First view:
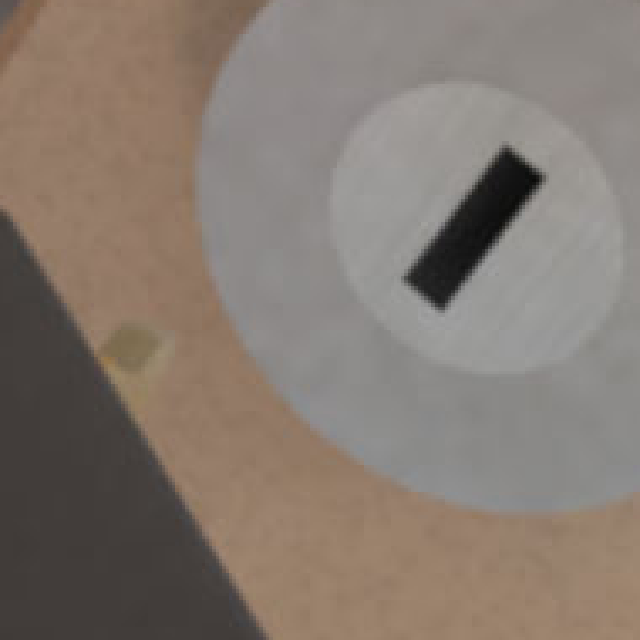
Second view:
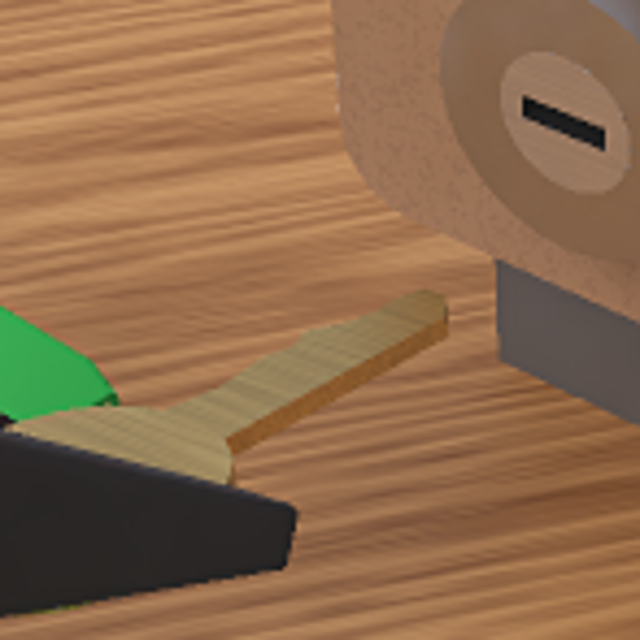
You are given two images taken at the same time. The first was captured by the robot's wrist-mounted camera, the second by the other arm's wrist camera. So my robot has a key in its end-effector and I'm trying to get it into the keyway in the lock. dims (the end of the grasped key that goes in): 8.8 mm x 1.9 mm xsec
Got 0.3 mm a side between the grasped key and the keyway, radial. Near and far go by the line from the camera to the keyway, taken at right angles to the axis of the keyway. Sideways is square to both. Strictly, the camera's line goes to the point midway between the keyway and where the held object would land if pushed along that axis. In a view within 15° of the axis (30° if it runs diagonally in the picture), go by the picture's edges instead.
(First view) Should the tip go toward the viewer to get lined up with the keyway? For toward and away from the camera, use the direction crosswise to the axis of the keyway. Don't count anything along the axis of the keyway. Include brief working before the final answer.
The first view: tip at [148, 353], keyway at [473, 229]
The second view: tip at [436, 301], keyway at [564, 123]
Let g be the gap along the axis, d the offset away from the first view's camera, and s the offset downward in the first view
s ≈ -4.3 mm
In the first view it looks 14.3 mm out along the axis: 0.5 g + 0.87 d + 0.02 s = 14.3
In the second view it looks 18.3 mm out along the axis: 0.76 g - 0.29 d - 0.59 s = 18.3
Solving: g = 22.2 mm, d = 3.8 mm
So: Yes

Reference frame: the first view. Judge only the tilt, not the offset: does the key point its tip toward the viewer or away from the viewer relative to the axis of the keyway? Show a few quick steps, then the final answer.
Tip at [148, 353]
10 mm back along its center line: [67, 430]
If it were straight, that would be at [35, 433]
The difference has a component of 25.7 px toward the viewer
At about 18.94 px/mm, that's 25.7 / 18.94 = 1.4 mm
Its tail end leans asin(1.4 / 10) = 8° that way, so its tip points away from the viewer
So: Away

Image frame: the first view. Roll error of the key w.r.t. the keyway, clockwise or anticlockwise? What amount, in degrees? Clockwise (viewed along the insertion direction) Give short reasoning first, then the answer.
Across its tip, its midline runs from [128, 343] to [168, 363]
Matched to the keyway, that would run from [130, 339] to [165, 367]
So it's rolled about 13° anticlockwise
So: 13 degrees anticlockwise

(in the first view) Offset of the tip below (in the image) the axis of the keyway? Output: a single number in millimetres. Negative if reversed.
-4.3
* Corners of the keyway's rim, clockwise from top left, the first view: [505, 142], [548, 177], [442, 313], [401, 279]
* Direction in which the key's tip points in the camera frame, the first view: [0.49, -0.26, 0.83]
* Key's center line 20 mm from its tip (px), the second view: [263, 396]
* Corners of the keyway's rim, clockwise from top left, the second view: [523, 95], [606, 129], [606, 151], [523, 117]
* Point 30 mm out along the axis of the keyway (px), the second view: [354, 289]
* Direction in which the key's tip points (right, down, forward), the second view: [0.68, -0.31, 0.66]
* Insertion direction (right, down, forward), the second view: [0.60, -0.44, 0.67]
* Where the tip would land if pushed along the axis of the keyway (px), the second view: [587, 176]
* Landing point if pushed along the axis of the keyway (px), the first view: [363, 199]

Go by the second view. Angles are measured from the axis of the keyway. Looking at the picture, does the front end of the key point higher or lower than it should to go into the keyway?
lower

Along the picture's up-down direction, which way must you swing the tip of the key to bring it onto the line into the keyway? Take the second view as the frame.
Upward
